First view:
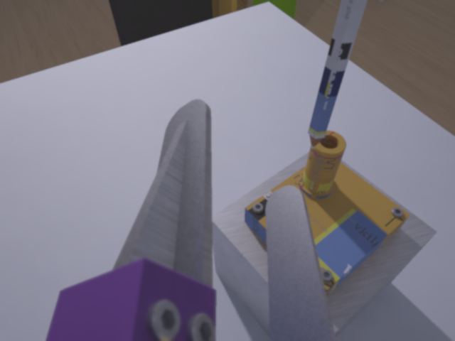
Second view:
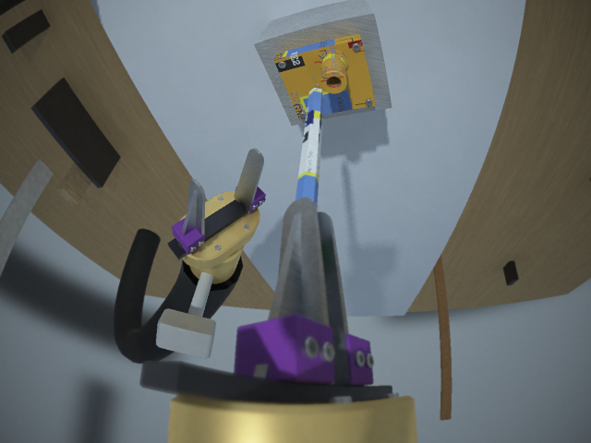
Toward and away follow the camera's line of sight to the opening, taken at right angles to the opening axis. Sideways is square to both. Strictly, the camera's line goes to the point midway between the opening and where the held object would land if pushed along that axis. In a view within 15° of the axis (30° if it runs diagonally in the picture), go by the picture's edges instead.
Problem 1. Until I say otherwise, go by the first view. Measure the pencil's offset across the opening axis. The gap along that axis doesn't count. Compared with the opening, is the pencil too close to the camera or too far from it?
Too close

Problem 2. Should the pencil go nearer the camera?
No

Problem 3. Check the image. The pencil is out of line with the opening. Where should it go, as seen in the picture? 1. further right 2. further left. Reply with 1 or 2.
1

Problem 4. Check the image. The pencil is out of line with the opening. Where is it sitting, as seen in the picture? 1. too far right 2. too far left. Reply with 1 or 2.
2
